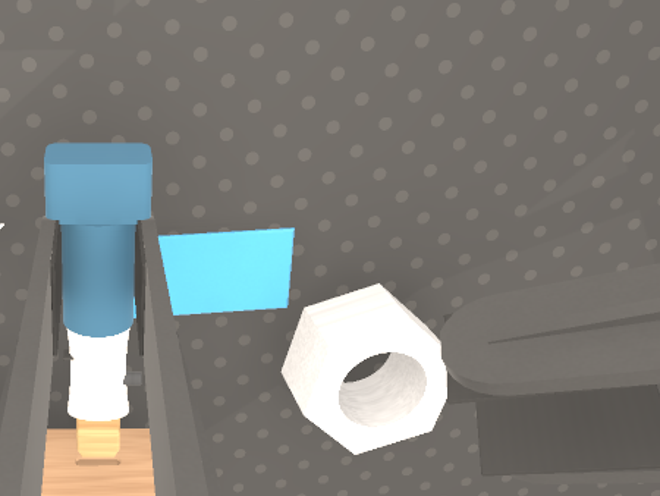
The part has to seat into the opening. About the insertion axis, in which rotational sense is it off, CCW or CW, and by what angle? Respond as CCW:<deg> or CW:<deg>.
CW:5
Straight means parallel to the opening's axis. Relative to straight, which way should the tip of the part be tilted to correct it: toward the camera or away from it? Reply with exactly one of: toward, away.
toward
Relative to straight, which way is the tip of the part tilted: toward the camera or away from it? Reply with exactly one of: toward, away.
away
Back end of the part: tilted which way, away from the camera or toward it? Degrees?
Toward the camera, 2°
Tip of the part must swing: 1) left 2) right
1
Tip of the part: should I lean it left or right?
Left.
